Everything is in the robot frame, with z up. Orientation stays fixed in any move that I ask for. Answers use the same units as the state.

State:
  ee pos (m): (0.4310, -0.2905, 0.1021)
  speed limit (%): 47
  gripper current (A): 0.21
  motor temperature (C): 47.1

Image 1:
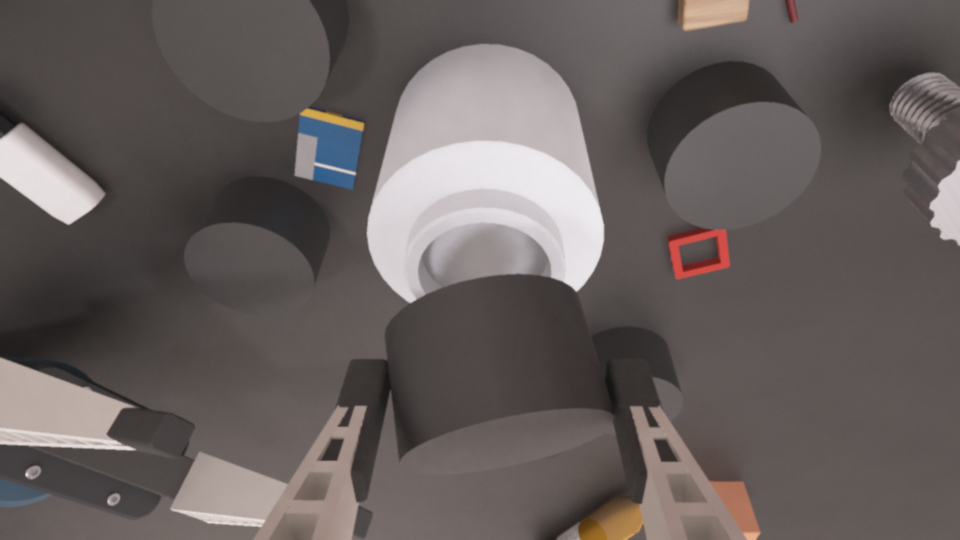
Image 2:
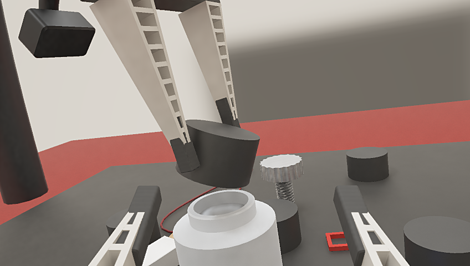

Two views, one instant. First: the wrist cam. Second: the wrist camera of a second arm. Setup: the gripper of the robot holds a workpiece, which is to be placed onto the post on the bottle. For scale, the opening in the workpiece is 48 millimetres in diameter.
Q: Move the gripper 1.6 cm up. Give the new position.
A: (0.4310, -0.2905, 0.1181)
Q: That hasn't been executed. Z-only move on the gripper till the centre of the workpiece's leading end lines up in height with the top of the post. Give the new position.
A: (0.4310, -0.2905, 0.0810)
